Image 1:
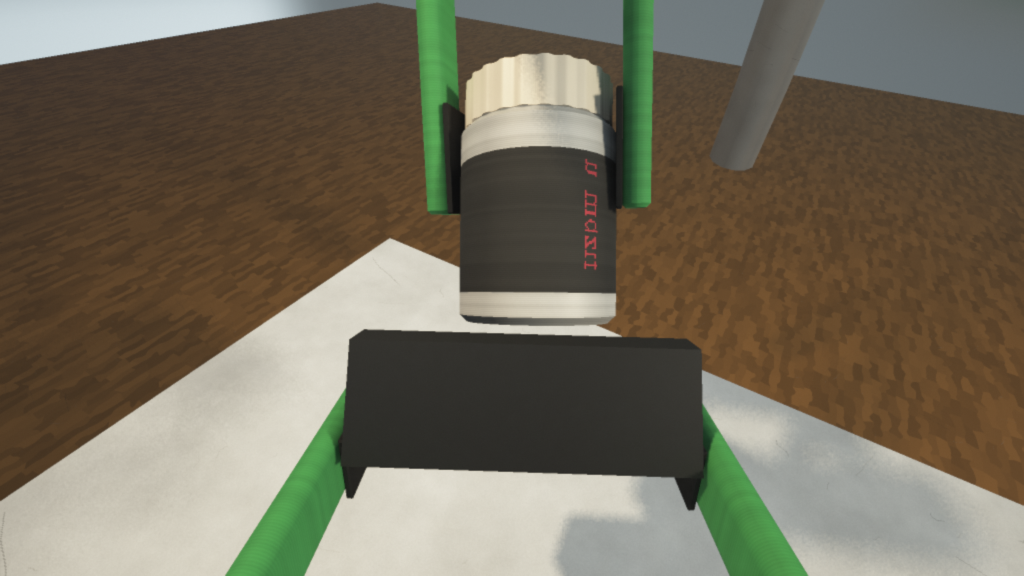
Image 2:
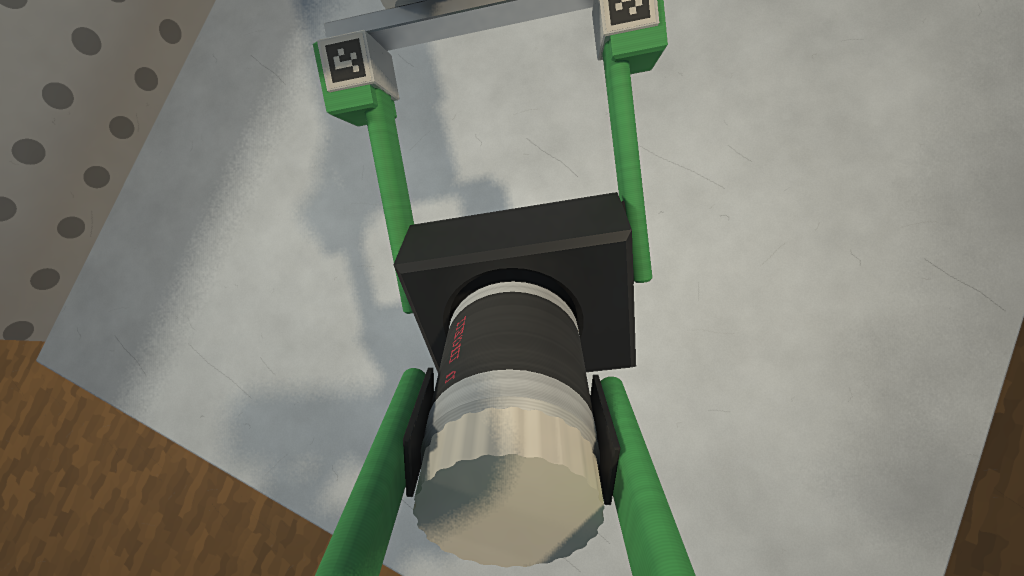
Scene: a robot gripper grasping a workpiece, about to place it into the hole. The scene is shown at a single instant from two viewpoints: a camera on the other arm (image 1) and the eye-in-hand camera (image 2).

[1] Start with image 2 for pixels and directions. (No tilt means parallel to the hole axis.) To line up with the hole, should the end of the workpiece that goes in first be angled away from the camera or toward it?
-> toward
